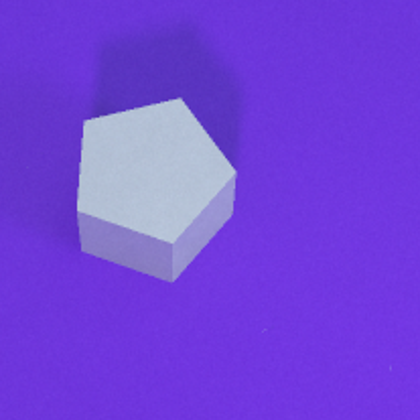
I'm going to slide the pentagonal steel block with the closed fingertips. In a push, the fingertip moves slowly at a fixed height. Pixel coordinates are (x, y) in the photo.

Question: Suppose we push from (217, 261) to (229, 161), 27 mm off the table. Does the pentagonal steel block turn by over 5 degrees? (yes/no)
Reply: yes
